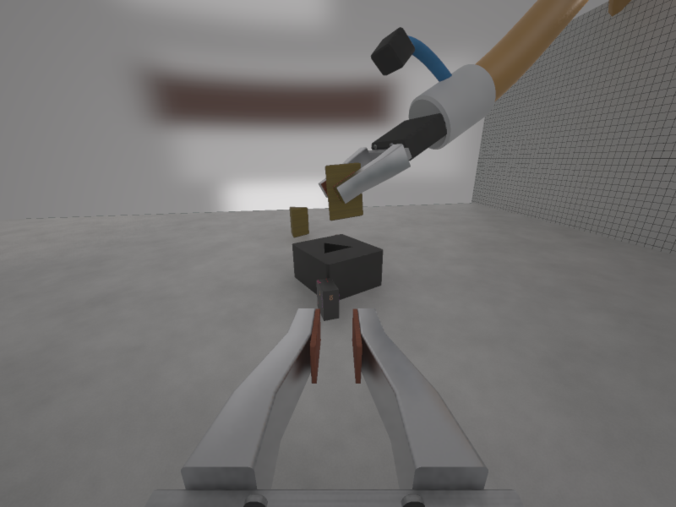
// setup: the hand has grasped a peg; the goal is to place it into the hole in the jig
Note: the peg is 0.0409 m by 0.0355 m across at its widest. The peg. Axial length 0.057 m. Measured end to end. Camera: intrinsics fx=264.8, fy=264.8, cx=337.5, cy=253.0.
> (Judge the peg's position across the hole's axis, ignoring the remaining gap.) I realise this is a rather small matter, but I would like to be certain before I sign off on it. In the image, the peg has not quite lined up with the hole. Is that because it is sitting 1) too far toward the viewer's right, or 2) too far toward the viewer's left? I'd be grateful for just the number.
1
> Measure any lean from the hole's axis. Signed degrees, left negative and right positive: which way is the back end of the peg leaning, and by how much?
-3.9°
